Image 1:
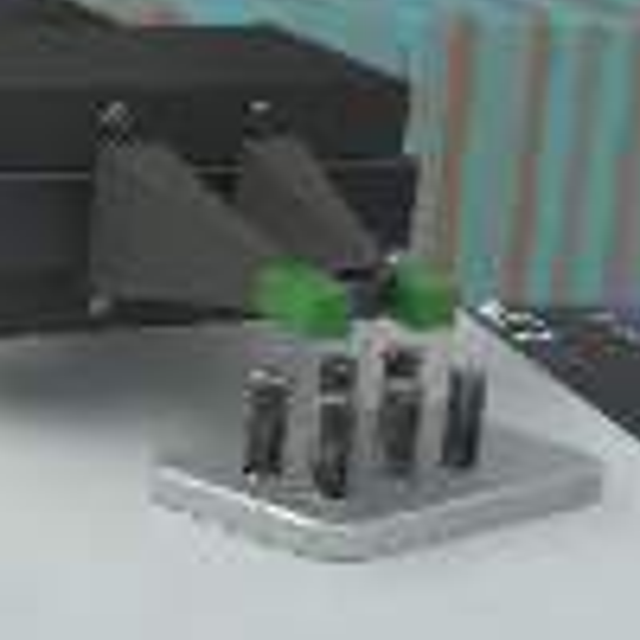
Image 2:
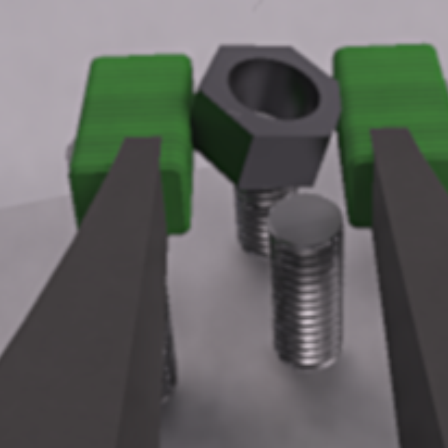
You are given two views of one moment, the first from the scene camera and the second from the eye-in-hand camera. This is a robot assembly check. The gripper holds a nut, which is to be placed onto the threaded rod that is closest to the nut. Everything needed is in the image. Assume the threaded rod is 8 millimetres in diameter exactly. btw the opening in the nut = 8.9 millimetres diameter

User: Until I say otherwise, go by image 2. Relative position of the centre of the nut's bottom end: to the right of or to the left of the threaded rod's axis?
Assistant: Left
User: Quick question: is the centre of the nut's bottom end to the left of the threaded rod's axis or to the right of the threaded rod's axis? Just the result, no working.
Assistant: Left
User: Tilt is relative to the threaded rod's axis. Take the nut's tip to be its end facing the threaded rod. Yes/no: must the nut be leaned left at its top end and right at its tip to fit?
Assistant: yes
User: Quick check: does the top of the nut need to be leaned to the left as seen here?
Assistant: Yes.
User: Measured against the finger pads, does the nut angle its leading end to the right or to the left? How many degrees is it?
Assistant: 16 deg left
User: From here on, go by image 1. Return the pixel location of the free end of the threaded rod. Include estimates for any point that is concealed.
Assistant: (339, 360)
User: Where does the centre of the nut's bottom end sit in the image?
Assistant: (364, 306)
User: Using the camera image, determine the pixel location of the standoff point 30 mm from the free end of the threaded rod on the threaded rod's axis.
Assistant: (353, 202)
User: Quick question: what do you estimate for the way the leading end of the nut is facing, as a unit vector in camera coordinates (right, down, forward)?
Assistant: [0.12, 0.86, 0.50]
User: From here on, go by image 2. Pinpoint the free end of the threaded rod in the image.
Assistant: (305, 218)
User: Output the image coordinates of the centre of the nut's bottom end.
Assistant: (256, 142)
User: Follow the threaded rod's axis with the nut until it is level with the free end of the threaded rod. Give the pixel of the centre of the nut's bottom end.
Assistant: (260, 217)
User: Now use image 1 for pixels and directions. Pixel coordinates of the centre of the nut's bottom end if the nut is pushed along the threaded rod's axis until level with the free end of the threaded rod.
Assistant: (359, 359)
